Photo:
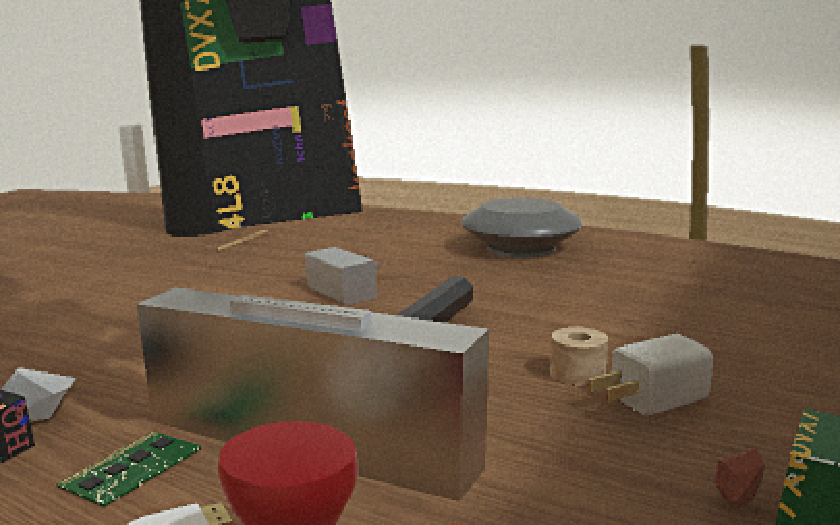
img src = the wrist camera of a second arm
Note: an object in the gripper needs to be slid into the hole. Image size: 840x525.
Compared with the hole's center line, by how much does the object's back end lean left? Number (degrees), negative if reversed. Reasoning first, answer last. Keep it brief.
Leading end at (288, 221)
50 mm back along its center line: (268, 84)
If it were straight, that would be at (275, 83)
The difference has a component of 7.4 px left
At about 2.81 px/mm, that's 7.4 / 2.81 = 2.6 mm
Its back end leans asin(2.6 / 50) = 3° that way, so its leading end points right
=> 3

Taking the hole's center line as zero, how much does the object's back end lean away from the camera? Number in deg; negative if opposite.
8

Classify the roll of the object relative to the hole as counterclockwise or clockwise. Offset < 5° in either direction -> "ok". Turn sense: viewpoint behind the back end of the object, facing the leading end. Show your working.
Across its leading end, its midline runs from (219, 230) to (358, 212)
Matched to the hole, that would run from (233, 226) to (349, 216)
So it's rolled about 33° counterclockwise
=> Counterclockwise
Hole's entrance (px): (297, 305)
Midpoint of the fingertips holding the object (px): (262, 41)
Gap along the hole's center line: 38.3 mm
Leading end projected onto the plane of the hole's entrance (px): (296, 320)
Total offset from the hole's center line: 19.0 mm
